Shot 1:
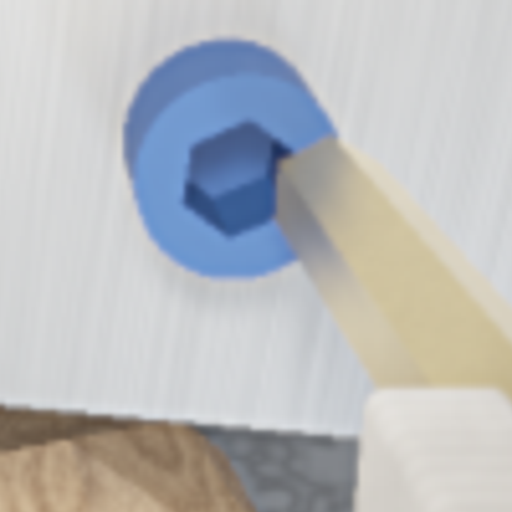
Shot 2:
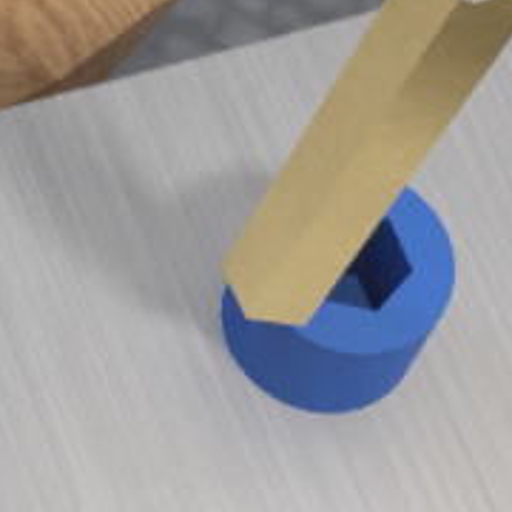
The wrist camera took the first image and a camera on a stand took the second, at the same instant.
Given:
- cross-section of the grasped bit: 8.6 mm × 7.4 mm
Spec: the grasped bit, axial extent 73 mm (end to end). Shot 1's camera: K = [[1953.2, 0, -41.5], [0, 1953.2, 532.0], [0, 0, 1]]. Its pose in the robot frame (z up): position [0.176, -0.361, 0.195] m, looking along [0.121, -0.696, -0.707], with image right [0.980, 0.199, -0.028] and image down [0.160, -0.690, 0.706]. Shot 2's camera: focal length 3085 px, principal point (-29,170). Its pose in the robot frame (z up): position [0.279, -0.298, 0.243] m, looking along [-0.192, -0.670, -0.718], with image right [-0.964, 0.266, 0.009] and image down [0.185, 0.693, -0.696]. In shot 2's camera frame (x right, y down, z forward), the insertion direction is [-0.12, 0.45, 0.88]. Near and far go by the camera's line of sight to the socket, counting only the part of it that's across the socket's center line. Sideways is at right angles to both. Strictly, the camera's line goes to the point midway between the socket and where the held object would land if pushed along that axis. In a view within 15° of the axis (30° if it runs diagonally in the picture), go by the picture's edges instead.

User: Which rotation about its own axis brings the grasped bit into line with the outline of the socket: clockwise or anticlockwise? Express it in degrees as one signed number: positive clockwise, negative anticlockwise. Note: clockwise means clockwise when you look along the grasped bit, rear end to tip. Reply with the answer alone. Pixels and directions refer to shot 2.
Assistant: +6
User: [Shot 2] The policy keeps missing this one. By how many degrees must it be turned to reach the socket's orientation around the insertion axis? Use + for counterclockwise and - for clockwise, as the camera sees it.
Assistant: -6°
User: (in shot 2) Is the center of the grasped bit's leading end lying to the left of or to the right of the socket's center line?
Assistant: left
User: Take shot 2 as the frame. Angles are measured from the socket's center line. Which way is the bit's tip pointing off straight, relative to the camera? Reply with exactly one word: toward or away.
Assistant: away
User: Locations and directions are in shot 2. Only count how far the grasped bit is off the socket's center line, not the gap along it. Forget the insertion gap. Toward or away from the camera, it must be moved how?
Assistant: Away from the camera
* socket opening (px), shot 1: (239,179)
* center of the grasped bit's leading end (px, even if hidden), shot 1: (326,190)
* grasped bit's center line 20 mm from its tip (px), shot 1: (380,263)
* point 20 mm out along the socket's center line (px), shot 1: (281,271)
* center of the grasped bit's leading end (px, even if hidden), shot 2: (276,277)
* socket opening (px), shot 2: (353,258)
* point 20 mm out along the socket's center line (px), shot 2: (420,132)
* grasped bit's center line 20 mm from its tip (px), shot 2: (348,168)
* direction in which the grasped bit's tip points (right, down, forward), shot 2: [-0.15, 0.40, 0.90]
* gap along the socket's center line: 0 mm
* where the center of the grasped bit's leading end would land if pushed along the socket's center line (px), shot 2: (274,280)
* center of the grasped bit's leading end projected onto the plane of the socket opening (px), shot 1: (325,189)
